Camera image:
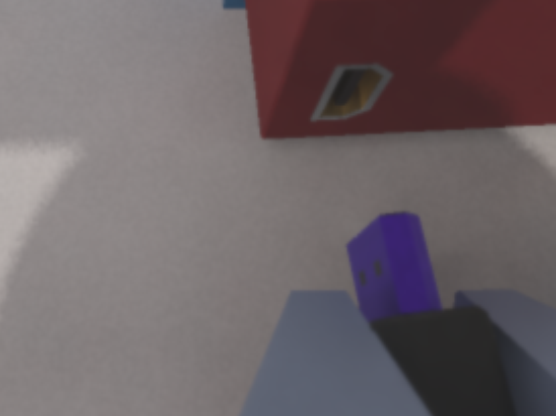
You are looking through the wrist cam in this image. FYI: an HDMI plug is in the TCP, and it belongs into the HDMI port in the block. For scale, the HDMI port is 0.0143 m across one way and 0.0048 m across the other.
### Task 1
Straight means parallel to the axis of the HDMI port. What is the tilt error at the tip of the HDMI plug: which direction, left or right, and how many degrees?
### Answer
Left, 3°
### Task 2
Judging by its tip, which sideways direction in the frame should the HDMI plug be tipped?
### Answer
Right
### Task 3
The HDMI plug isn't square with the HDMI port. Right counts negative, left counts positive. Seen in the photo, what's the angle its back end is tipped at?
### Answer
-3°
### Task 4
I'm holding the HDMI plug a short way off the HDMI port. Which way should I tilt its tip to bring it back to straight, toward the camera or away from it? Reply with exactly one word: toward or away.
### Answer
away
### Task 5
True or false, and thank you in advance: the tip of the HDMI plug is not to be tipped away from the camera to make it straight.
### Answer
False
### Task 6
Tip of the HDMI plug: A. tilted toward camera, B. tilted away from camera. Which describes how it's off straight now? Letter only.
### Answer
A
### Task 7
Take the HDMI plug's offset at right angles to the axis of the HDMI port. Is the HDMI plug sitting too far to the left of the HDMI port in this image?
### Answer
No
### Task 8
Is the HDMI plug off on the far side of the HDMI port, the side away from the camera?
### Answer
No
